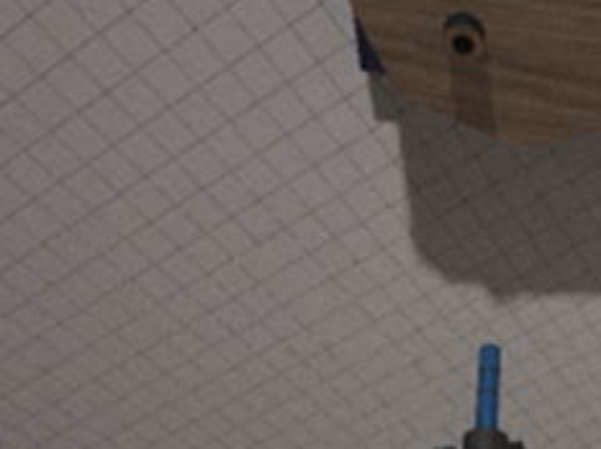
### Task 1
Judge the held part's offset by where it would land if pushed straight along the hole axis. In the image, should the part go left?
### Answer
Yes

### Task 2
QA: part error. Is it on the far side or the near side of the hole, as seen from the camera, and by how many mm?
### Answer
Far side, 43.8 mm

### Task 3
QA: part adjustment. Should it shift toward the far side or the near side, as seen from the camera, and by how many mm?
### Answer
Near side, 43.8 mm

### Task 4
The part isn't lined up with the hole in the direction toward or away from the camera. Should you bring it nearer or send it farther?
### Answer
Nearer
